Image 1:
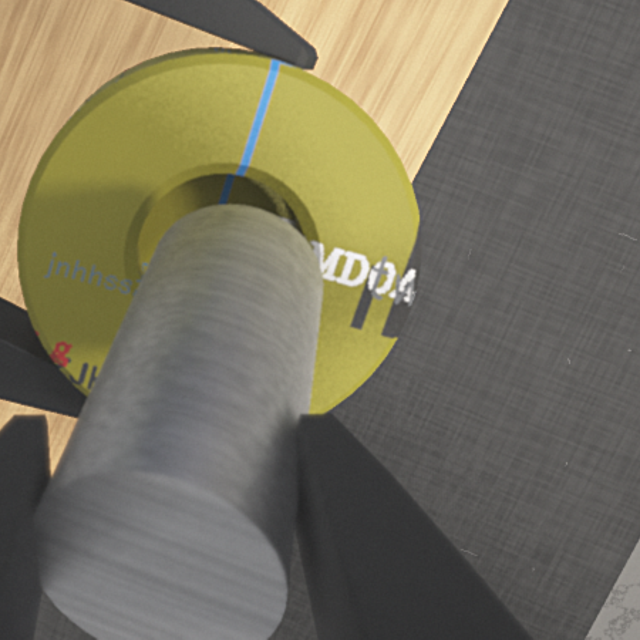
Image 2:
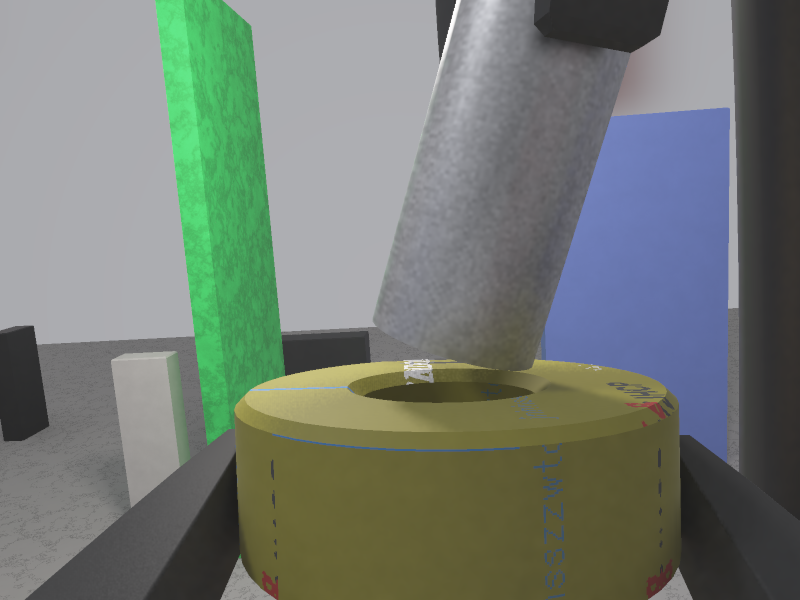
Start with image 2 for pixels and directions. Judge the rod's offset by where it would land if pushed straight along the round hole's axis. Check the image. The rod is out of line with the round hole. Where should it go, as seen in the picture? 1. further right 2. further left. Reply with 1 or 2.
2
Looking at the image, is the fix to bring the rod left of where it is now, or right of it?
The fix is to bring it left.
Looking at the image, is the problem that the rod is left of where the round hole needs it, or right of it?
It's right of it.
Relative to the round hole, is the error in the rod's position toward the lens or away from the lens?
Away from the lens
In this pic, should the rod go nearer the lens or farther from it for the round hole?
Nearer
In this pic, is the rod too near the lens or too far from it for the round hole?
Too far
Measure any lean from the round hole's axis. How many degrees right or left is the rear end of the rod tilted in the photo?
17° right.
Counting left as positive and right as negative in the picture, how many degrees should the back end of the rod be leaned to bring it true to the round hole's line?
17°
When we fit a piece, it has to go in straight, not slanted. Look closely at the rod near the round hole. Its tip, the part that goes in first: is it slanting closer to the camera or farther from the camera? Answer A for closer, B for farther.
B
